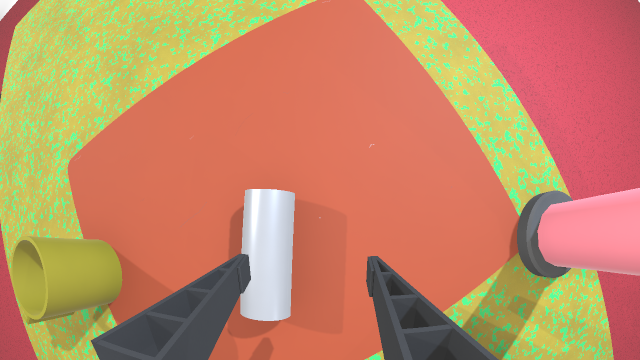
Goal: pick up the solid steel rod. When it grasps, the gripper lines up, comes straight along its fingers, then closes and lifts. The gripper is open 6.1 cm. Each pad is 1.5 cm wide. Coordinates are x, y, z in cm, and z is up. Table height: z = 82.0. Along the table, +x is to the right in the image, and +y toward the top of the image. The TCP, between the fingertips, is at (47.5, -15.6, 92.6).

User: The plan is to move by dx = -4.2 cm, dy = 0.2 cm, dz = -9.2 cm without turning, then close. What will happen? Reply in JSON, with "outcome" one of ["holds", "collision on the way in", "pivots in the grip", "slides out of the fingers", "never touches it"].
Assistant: {"outcome": "holds"}

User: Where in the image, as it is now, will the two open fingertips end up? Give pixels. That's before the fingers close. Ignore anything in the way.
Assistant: (233, 250) and (303, 253)

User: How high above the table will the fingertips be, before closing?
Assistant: 1.4 cm

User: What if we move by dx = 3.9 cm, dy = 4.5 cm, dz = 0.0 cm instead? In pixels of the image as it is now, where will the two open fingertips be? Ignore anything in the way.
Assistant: (324, 183) and (435, 182)

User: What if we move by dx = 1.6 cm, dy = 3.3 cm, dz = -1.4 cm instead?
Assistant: (283, 208) and (390, 208)

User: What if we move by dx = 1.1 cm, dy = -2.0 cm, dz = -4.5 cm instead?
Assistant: (284, 289) and (374, 290)
